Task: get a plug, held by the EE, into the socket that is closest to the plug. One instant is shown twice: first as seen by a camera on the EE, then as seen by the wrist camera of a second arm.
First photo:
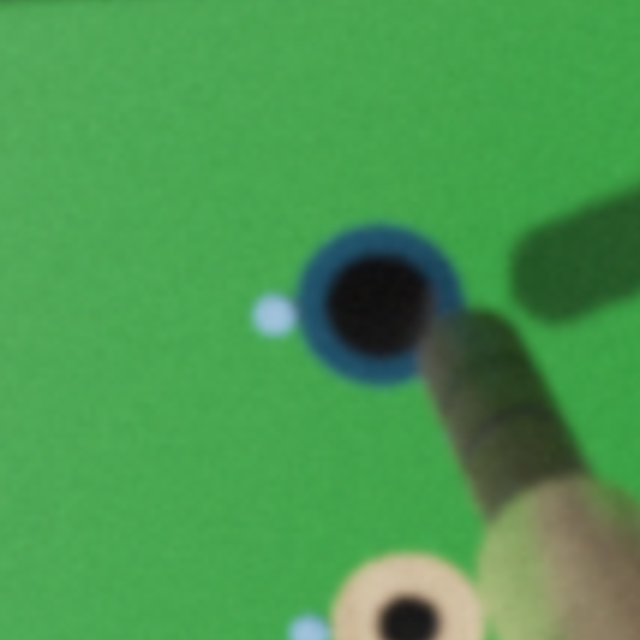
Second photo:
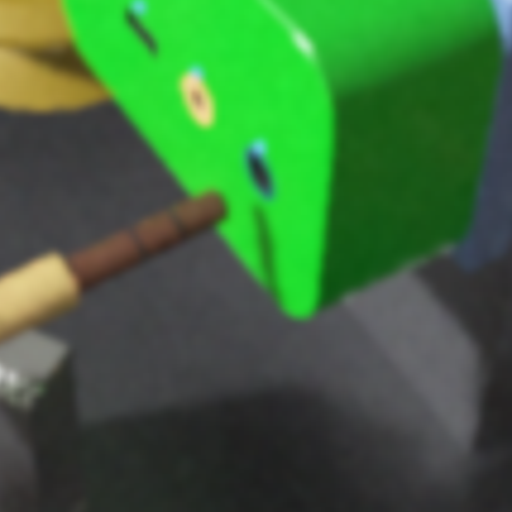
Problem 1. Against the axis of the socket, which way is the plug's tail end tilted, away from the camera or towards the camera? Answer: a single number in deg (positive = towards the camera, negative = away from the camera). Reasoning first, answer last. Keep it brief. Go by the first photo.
Tip at (470, 354)
30 mm back along its center line: (573, 568)
If it were straight, that would be at (508, 567)
The difference has a component of 10.9 px away from the camera
At about 18.9 px/mm, that's 10.9 / 18.9 = 0.6 mm
Its tail end leans asin(0.6 / 30) = 1° that way, so its tip points towards the camera
=> -1
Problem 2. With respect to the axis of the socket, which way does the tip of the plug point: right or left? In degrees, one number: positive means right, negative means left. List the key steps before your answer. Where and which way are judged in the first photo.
Tip at (470, 354)
30 mm back along its center line: (573, 568)
If it were straight, that would be at (508, 567)
The difference has a component of 64.2 px right
At about 20.62 px/mm, that's 64.2 / 20.62 = 3.1 mm
Its tail end leans asin(3.1 / 30) = 6° that way, so its tip points left
=> -6
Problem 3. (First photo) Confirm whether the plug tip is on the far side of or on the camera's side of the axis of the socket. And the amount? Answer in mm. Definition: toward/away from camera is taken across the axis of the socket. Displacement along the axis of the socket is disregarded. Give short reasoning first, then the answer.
The first photo: tip at (470, 354), socket at (380, 306)
The second photo: tip at (223, 202), socket at (259, 173)
Let g be the gap along the axis, d the offset away from the first photo's camera, and s the offset to the right in the first photo
s ≈ 4.7 mm
In the first photo it looks 3.1 mm out along the axis: 0.33 g + 0.94 d - 0.04 s = 3.1
In the second photo it looks 7.5 mm out along the axis: 0.92 g + 0.25 d + 0.29 s = 7.5
Solving: g = 6.3 mm, d = 1.3 mm
=> Far side, 1.3 mm
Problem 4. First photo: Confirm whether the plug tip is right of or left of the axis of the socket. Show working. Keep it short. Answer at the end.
Tip at (470, 354), socket at (380, 306)
Gap along the axis ≈ 6.3 mm
Pushed straight in, it lands at (463, 317)
Its miss has a component of 80.5 px right
Scale that way ≈ 17.19 px/mm
Offset = 80.5 / 17.19 = 4.7 mm
=> Right
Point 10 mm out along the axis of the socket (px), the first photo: (387, 366)
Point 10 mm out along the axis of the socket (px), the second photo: (208, 195)
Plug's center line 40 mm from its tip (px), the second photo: (12, 306)
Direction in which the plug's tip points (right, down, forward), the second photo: [0.88, -0.41, 0.23]
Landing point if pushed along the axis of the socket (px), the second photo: (255, 188)
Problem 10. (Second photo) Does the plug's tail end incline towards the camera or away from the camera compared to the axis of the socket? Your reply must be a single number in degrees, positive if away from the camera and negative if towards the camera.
+5
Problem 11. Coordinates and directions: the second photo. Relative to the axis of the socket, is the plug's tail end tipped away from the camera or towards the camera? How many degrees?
Away, 5 degrees
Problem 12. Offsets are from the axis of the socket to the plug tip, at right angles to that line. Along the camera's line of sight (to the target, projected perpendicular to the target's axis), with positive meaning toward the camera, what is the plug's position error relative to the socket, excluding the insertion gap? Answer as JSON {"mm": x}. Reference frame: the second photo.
{"mm": -4.4}
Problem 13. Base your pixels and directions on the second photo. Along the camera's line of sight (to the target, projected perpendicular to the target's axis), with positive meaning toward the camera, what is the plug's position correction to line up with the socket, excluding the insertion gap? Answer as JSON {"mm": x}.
{"mm": 4.4}
